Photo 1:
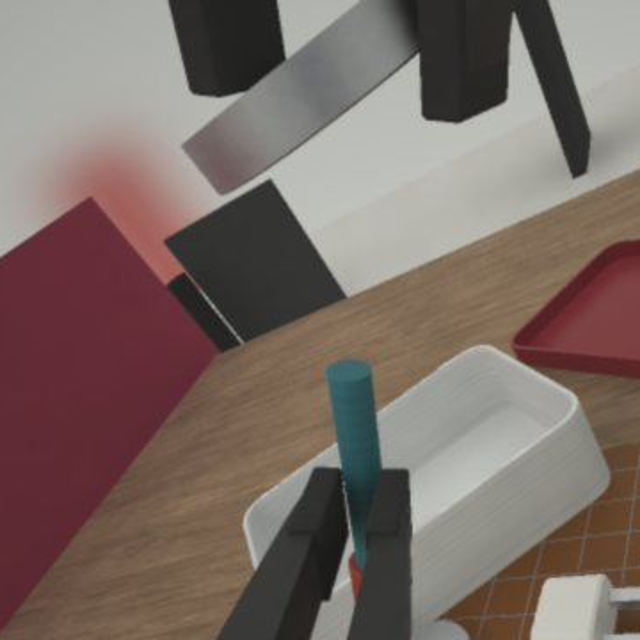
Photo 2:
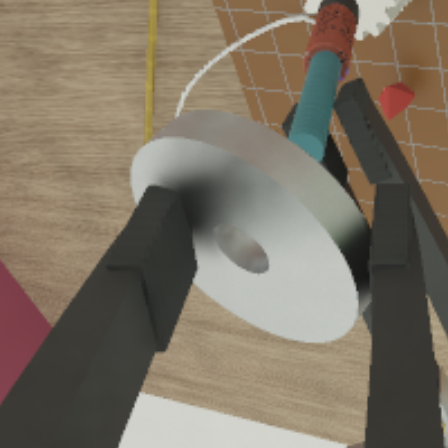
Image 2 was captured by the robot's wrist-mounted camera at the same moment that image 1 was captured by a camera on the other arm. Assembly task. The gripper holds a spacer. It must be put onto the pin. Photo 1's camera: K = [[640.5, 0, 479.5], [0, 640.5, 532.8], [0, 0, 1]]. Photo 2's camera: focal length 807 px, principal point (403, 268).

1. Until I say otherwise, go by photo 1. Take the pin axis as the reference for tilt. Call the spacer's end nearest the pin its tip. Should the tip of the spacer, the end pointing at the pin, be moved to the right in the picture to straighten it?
No
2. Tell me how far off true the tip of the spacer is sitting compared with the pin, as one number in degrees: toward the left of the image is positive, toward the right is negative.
-30.4°
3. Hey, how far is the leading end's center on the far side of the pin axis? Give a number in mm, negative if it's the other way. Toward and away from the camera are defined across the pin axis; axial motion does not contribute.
7
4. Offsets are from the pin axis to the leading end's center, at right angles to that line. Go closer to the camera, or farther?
Closer.
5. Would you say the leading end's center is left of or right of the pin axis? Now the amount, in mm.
3 mm right
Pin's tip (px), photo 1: (348, 370)
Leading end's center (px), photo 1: (336, 103)
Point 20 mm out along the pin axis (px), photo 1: (333, 257)
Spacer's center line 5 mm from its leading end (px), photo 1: (314, 67)
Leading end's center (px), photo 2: (267, 219)
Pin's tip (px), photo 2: (304, 150)
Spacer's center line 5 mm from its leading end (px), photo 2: (250, 239)
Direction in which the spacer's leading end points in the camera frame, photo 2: [0.48, -0.68, 0.56]
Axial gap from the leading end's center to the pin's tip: 40 mm
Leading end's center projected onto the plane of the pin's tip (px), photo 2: (296, 118)
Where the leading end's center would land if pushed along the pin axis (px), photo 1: (364, 351)
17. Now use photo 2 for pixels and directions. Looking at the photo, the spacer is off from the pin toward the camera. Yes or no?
Yes
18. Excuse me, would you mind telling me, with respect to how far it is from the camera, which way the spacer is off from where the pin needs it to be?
Too near the camera
